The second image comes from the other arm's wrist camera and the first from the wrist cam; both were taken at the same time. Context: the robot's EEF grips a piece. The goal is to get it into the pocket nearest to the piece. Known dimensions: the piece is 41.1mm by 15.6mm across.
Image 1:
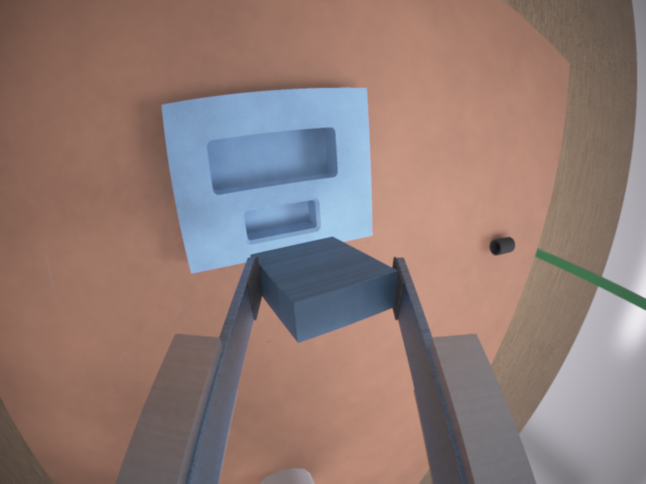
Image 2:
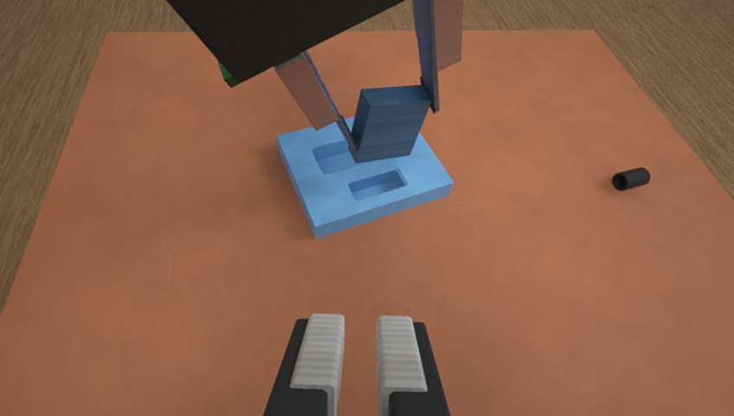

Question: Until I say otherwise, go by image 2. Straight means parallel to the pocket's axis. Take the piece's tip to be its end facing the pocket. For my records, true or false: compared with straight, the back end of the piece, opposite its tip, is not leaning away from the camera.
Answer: False

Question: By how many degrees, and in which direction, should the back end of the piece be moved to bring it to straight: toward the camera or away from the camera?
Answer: 5°, toward the camera

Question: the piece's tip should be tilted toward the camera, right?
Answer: no

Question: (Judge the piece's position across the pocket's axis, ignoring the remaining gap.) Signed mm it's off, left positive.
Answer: 2.0 mm

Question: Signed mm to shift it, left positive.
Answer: -2.0 mm

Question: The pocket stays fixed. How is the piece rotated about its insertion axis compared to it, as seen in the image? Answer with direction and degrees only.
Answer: clockwise 2 degrees

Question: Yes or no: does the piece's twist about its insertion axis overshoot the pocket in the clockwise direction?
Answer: Yes

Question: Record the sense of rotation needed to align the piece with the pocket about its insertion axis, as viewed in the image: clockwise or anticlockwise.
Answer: anticlockwise

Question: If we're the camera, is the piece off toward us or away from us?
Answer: toward us

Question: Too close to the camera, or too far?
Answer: Too close.

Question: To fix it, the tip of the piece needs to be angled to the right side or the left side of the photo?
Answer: It needs to be angled to the right side.

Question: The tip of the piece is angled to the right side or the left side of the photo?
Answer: It is angled to the left side.

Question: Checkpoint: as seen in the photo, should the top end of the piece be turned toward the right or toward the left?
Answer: left
